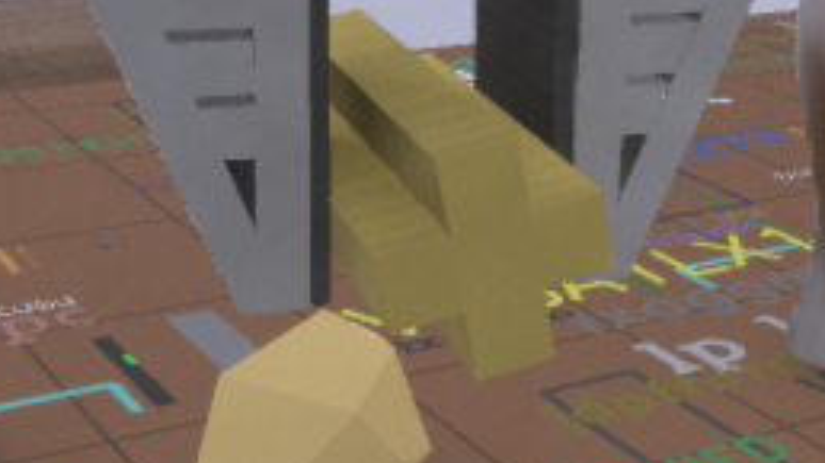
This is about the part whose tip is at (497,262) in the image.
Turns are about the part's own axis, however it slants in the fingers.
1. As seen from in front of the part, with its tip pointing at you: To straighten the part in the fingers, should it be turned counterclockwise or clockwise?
clockwise
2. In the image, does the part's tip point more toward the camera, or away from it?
toward
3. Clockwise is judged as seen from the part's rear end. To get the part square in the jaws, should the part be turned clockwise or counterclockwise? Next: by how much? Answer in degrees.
11.7° counterclockwise
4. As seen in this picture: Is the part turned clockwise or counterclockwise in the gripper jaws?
counterclockwise
